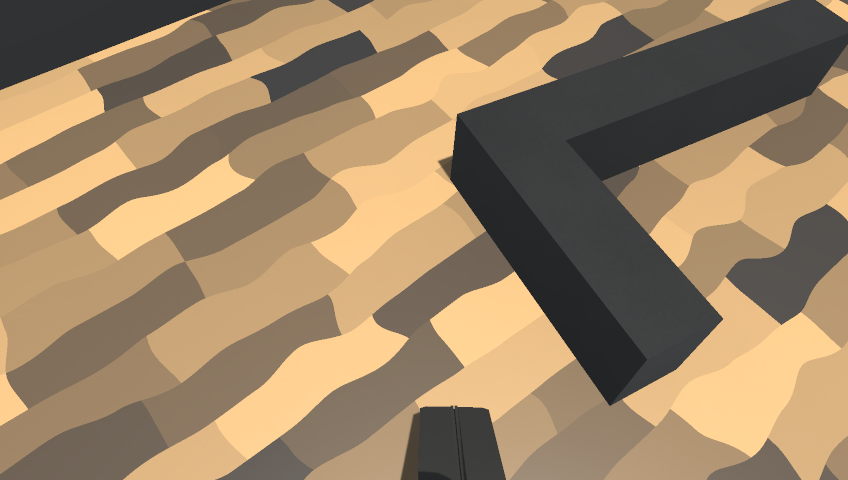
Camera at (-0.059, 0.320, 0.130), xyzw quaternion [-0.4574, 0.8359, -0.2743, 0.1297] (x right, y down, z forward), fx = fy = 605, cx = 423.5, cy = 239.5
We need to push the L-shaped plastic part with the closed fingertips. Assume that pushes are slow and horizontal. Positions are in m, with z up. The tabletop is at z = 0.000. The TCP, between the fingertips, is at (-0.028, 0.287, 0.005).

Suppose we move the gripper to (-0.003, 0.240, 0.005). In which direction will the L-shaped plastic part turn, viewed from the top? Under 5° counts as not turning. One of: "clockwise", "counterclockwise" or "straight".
straight
